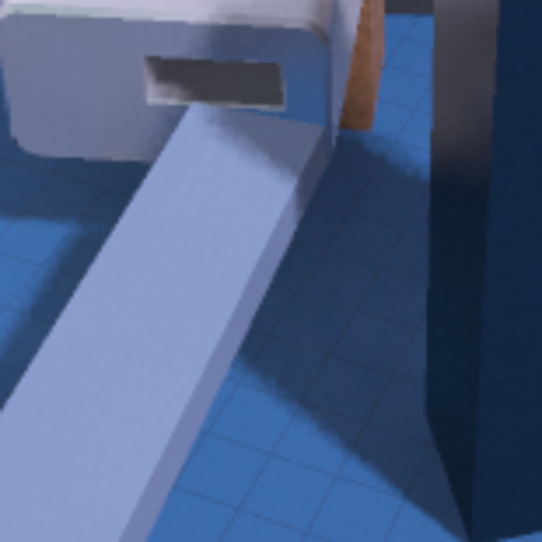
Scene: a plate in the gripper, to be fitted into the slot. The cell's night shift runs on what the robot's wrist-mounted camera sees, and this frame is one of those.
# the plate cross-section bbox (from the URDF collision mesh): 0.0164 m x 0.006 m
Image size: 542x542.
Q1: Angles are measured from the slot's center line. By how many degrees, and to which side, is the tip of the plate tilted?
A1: 10° to the right
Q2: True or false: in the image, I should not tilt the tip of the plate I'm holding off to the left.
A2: False
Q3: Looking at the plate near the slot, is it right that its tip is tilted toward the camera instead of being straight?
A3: Yes
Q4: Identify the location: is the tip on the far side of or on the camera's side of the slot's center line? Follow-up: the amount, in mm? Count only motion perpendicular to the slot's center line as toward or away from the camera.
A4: camera's side, 3.0 mm
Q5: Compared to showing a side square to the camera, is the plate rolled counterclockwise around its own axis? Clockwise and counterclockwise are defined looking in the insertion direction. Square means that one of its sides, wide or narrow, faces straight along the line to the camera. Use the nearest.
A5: yes
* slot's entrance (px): (213, 83)
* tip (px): (259, 133)
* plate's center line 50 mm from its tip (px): (79, 462)
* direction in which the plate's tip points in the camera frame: [0.27, -0.57, 0.78]
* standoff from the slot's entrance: 10.5 mm
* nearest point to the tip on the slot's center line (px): (197, 136)
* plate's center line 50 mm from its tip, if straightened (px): (173, 473)
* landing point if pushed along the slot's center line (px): (273, 80)
